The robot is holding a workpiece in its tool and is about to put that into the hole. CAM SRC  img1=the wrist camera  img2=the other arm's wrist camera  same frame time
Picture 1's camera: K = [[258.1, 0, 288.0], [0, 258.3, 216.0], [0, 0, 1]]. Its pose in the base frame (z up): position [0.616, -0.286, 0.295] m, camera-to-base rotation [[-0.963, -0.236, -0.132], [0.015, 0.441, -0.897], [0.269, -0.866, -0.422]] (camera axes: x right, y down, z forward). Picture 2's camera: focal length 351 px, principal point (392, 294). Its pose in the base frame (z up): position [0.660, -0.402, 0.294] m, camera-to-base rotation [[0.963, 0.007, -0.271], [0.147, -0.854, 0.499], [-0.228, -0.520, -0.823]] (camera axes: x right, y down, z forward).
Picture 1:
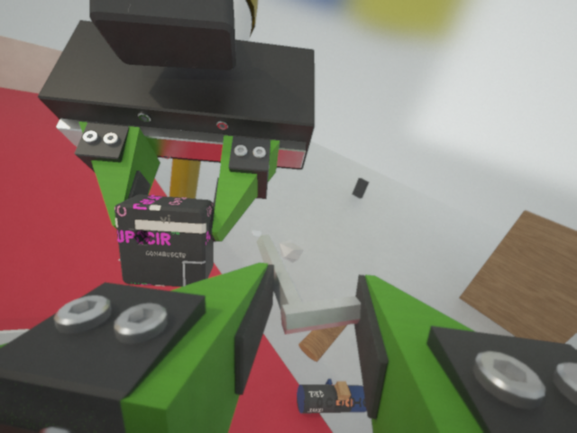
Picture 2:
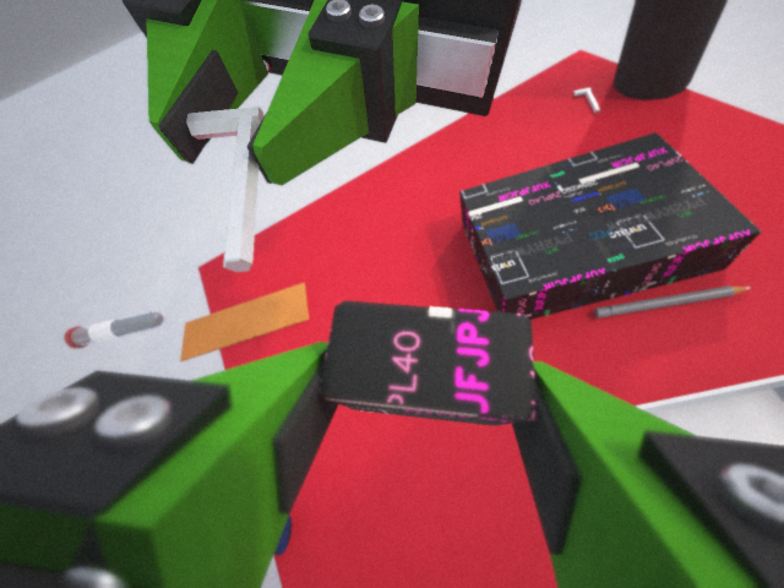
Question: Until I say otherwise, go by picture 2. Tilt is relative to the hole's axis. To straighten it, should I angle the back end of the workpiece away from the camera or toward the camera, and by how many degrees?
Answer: Toward the camera, 3 degrees
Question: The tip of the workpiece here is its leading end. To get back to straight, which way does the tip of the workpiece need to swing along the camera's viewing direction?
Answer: Away from the camera
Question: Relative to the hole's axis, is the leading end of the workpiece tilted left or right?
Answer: Right
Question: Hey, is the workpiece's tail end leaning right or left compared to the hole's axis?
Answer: Left
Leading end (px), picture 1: (264, 241)
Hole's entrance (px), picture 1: (141, 237)
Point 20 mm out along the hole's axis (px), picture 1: (110, 262)
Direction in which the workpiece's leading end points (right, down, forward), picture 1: [-0.26, -0.32, 0.91]
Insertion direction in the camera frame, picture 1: [-0.06, -0.30, 0.95]
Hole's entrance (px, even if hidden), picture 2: (464, 330)
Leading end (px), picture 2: (237, 266)
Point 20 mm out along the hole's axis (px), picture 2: (467, 241)
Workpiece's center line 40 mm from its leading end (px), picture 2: (250, 124)
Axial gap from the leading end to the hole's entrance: 0.79 cm
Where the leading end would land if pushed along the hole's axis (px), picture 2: (226, 302)
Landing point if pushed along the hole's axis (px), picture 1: (265, 233)
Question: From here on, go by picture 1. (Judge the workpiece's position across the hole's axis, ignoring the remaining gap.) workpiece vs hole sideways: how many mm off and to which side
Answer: 47.0 mm, right
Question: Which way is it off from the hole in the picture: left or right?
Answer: Right
